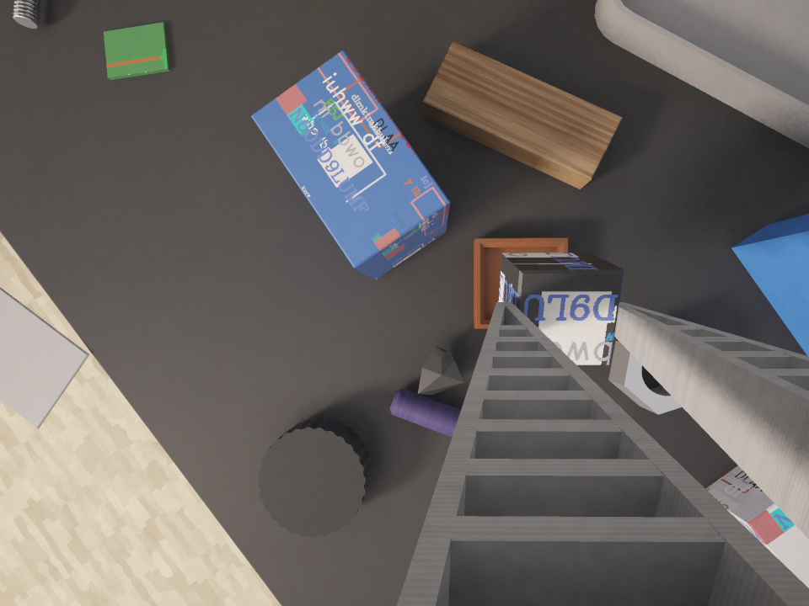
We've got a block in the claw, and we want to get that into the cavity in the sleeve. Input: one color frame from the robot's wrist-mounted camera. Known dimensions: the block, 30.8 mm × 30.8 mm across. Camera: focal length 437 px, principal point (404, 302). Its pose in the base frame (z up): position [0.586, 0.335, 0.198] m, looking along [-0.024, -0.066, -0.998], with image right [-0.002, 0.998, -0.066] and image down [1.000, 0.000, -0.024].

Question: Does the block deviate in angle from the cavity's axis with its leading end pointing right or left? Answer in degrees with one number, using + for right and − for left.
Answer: -2.9

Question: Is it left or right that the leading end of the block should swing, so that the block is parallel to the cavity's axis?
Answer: right

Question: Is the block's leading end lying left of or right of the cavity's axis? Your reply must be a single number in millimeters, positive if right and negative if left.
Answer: -0.8

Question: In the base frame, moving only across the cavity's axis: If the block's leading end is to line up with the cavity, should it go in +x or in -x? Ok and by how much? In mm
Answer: -x, 6.7 mm

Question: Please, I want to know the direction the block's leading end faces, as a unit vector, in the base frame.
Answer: [-0.32, -0.05, -0.94]

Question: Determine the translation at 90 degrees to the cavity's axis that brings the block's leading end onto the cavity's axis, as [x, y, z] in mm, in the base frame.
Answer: [-6.7, 0.8, 0.0]

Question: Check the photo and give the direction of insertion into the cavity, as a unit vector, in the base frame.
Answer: [0.00, 0.00, -1.00]

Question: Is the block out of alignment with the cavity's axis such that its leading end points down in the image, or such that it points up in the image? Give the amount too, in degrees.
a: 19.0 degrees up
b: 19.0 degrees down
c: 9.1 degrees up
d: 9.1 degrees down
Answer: a

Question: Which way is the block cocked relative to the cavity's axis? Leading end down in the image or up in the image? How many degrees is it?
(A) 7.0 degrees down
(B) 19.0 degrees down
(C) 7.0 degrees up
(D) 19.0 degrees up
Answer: D

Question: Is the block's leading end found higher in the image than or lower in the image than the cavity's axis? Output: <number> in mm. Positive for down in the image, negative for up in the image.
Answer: 6.7

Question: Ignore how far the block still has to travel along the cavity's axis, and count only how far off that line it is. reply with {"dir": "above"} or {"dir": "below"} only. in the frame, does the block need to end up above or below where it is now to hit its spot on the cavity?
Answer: {"dir": "above"}

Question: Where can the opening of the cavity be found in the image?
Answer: (522, 283)

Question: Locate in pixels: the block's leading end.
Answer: (541, 294)

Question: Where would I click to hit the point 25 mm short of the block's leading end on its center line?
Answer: (564, 317)

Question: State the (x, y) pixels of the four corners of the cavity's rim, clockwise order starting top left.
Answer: (484, 246), (559, 246), (560, 320), (484, 320)

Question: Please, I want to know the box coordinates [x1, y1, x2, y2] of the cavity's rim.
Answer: [484, 246, 560, 320]

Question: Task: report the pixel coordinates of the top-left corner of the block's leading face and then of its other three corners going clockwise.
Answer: (503, 255), (586, 254), (576, 331), (498, 331)

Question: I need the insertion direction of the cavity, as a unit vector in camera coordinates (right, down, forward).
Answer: [0.07, 0.02, 1.00]

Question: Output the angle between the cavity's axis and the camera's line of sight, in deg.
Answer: 11.9 degrees

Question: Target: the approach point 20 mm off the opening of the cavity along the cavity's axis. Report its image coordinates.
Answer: (532, 279)

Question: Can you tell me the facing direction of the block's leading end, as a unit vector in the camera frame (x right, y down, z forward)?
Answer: [0.01, -0.30, 0.95]

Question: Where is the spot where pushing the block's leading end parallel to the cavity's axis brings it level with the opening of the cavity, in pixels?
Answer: (520, 297)

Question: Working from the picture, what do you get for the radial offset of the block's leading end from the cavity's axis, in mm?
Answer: 6.7 mm
